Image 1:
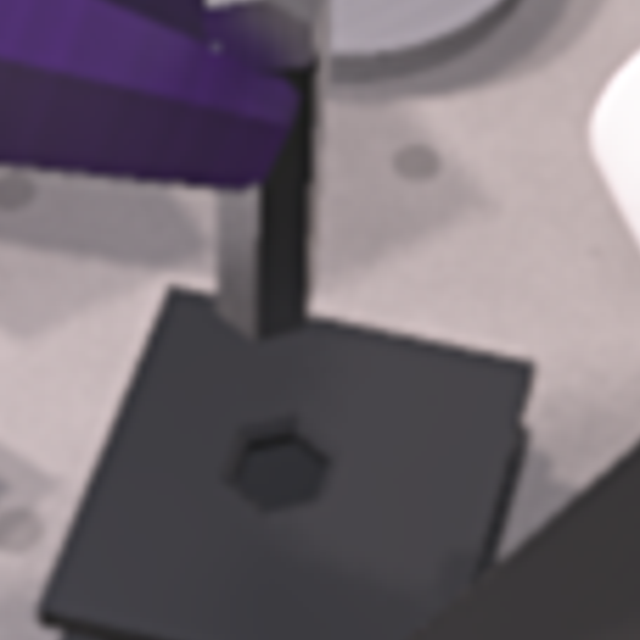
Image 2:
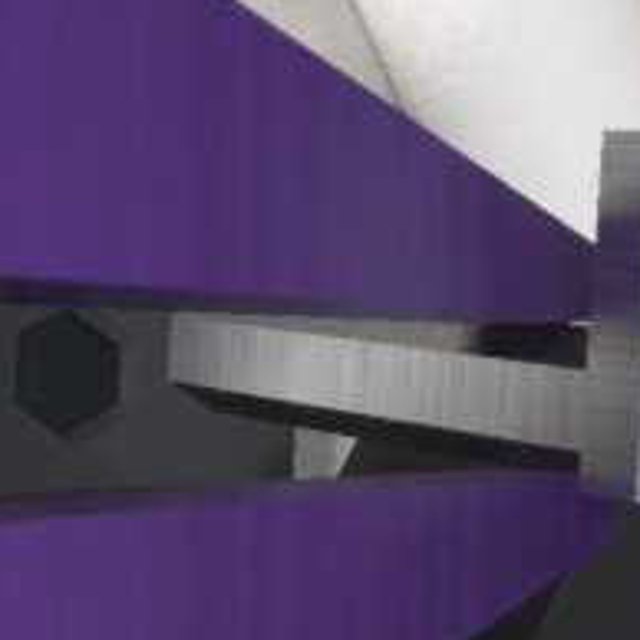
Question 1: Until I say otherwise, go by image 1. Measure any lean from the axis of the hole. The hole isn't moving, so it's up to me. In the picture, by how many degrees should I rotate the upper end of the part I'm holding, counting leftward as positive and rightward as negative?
2.2°
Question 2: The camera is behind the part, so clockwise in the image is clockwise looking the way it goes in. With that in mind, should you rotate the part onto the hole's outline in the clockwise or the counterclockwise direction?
Rotate it in the clockwise direction.
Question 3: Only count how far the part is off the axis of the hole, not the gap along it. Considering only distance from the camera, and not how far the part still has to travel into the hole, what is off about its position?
It is too far from the camera
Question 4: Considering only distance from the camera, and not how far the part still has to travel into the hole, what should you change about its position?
Move it closer to the camera
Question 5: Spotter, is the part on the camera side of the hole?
No
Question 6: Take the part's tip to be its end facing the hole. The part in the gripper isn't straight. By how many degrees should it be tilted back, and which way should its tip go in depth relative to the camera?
7.8°, tip toward the camera
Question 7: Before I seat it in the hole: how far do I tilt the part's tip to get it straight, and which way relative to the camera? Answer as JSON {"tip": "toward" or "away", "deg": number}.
{"tip": "toward", "deg": 7.8}
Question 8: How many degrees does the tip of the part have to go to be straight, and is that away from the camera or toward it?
7.8°, toward the camera
